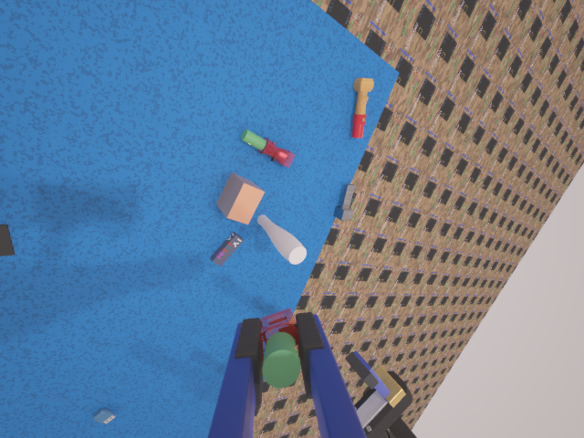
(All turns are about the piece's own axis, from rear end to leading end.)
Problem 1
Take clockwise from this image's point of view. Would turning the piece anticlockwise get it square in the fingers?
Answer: No
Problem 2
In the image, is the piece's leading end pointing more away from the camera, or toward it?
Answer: Away
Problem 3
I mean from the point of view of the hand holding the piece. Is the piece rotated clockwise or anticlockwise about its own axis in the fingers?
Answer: Anticlockwise
